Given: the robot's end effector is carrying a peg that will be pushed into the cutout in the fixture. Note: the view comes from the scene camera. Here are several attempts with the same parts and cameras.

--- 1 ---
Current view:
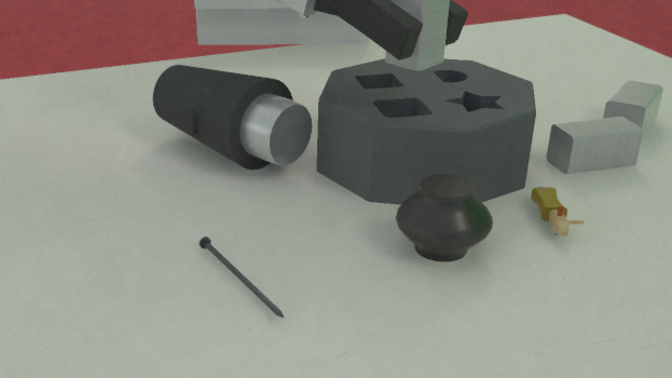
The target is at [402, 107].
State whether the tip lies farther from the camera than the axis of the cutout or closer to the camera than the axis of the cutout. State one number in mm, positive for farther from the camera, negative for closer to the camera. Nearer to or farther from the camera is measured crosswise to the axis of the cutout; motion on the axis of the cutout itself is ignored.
0.9
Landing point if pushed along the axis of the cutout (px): [410, 107]
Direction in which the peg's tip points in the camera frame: [0.02, 0.86, 0.51]
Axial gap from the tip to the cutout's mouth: 21.3 mm

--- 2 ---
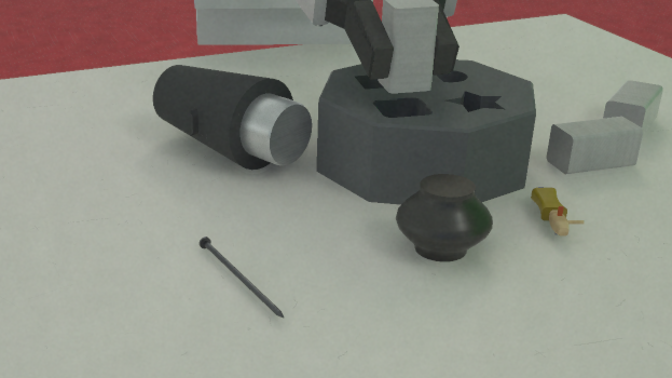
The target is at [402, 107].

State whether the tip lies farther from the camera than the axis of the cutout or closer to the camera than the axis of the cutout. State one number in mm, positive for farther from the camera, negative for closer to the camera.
0.0
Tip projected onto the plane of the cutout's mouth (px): [402, 107]
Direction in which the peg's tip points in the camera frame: [0.02, 0.86, 0.51]
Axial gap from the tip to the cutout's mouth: 10.7 mm

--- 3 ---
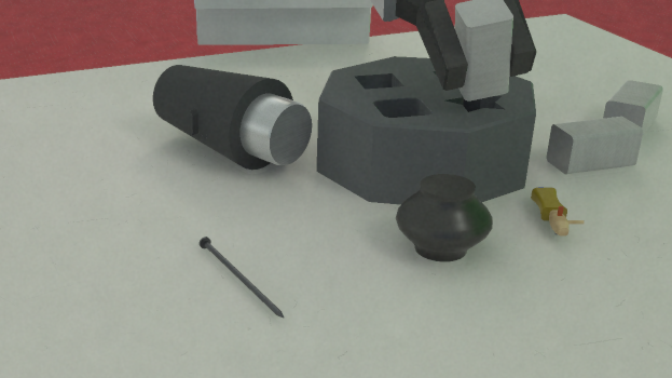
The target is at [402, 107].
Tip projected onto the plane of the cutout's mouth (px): [477, 109]
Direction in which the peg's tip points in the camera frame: [0.16, 0.68, 0.71]
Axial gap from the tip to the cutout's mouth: 11.5 mm

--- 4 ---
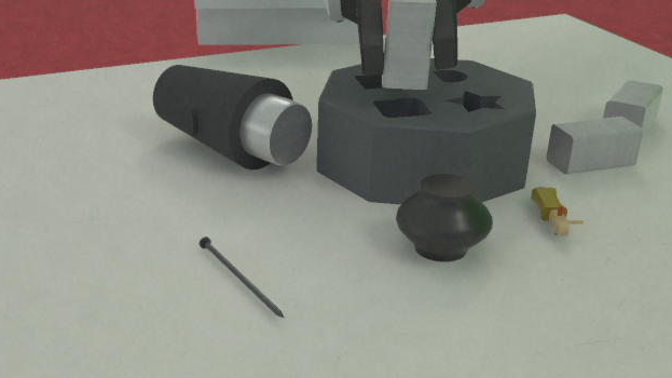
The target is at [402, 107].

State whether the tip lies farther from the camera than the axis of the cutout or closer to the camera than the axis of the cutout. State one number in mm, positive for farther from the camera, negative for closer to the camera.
0.1
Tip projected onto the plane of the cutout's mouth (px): [402, 107]
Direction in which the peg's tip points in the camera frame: [-0.02, 0.90, 0.43]
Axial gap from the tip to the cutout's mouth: 11.2 mm

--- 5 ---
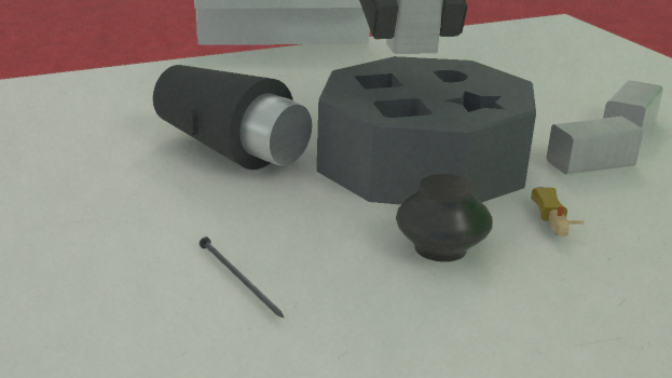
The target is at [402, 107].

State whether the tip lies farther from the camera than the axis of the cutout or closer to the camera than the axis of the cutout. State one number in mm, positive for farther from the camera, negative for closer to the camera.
0.7
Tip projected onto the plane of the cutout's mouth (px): [406, 107]
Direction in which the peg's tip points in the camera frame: [0.01, 0.87, 0.50]
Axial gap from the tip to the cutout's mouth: 27.7 mm

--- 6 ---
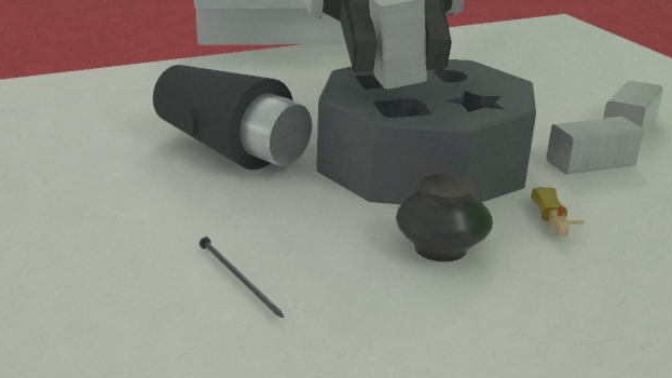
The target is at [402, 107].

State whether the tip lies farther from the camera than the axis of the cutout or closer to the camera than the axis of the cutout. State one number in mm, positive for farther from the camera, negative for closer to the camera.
1.2
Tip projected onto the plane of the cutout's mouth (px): [398, 106]
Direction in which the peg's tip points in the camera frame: [0.15, 0.83, 0.54]
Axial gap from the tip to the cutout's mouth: 13.6 mm

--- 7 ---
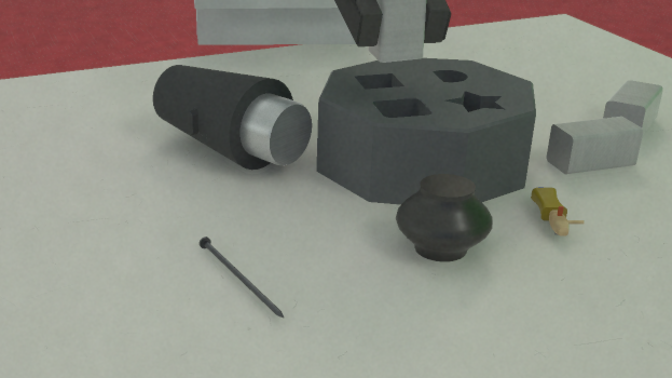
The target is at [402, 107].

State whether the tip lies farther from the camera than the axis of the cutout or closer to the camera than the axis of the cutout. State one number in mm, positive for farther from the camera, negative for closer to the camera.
-5.7
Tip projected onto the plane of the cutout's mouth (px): [391, 111]
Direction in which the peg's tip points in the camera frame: [0.05, 0.86, 0.51]
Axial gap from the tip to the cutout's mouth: 26.5 mm

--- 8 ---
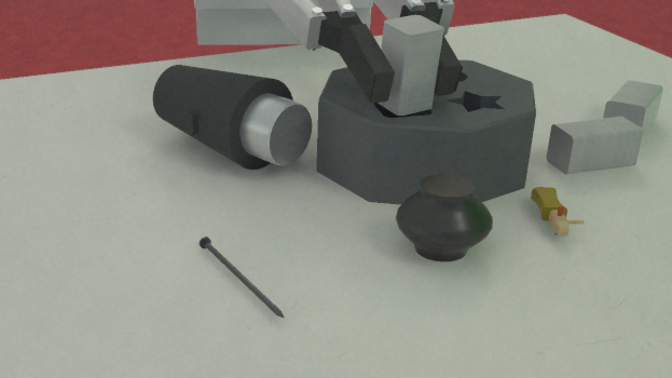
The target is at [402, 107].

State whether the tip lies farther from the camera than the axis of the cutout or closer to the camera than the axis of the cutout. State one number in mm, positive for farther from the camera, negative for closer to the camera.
0.1
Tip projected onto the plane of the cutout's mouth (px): [403, 107]
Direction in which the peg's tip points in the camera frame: [-0.02, 0.82, 0.57]
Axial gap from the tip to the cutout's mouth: 1.6 mm
